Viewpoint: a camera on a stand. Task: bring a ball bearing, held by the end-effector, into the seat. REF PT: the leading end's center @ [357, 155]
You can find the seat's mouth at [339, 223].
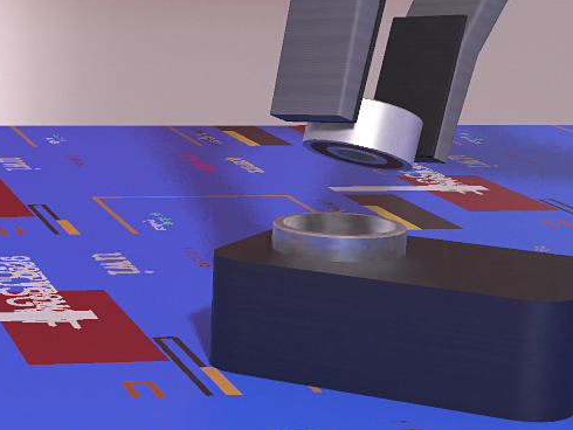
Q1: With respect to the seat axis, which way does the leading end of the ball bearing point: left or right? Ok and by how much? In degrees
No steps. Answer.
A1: Left, 10°
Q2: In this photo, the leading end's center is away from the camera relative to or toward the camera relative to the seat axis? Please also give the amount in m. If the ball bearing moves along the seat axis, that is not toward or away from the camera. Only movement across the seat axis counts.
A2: Toward, 0.0004 m
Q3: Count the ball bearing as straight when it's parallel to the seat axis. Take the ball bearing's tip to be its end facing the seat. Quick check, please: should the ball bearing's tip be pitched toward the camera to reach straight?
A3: No
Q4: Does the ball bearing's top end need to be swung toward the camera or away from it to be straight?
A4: The top end needs to be swung toward the camera.
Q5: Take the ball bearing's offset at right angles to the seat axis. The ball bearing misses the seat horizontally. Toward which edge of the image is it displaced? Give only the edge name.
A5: right
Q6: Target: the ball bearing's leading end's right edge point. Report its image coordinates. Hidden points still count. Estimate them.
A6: [412, 167]
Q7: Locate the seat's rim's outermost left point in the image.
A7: [282, 220]
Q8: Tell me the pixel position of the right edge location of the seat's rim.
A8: [397, 226]
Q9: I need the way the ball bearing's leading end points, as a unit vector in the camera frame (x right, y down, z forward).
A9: [-0.24, 0.97, -0.03]
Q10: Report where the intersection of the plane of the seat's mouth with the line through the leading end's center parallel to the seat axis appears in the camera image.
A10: [352, 224]
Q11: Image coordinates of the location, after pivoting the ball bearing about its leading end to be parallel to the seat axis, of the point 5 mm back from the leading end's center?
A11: [358, 130]
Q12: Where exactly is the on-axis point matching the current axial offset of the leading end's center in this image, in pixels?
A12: [343, 154]
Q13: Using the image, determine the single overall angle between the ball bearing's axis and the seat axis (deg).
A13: 21°
